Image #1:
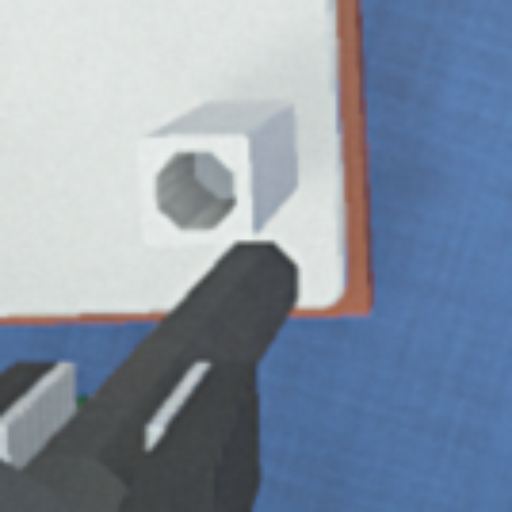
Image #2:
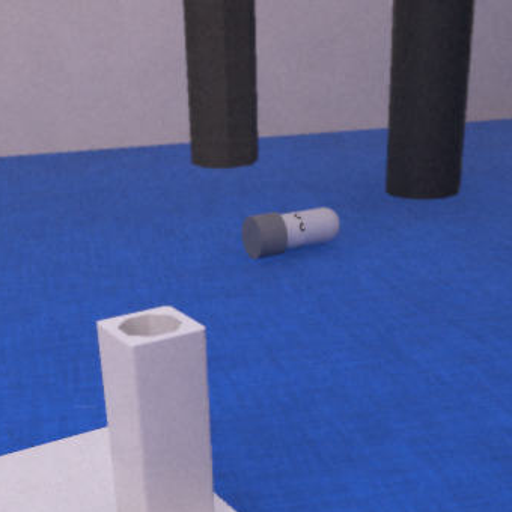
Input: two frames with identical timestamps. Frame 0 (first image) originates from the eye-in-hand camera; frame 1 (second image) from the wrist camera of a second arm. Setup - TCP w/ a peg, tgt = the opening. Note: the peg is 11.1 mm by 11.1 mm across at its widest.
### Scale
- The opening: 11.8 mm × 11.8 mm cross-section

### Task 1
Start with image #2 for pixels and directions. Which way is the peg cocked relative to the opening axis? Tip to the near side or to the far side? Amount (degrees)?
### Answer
0 degrees
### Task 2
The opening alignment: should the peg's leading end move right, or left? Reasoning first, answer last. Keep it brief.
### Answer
Tip at (225, 161), opening at (150, 325)
Gap along the axis ≈ 29.8 mm
Pushed straight in, it lands at (230, 320)
Its miss has a component of 80.6 px right
Scale that way ≈ 5.18 px/mm
Offset = 80.6 / 5.18 = 15.6 mm
Answer: left
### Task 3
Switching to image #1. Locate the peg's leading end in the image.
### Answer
(256, 282)
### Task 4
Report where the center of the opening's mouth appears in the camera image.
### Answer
(195, 190)
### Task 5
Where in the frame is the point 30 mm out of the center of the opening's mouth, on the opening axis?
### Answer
(145, 231)
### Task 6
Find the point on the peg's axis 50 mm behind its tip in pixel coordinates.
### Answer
(166, 398)
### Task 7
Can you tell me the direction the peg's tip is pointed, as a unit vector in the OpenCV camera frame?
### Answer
[0.00, -0.15, 0.99]
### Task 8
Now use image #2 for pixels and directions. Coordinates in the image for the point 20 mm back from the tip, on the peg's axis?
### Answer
(220, 39)
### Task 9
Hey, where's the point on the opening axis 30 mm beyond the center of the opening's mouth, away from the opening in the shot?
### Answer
(137, 165)
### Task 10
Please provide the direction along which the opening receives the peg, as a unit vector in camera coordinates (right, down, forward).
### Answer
[0.04, 0.88, 0.47]
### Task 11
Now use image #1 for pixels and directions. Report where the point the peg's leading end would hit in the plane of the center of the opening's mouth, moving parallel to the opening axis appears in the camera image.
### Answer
(292, 235)
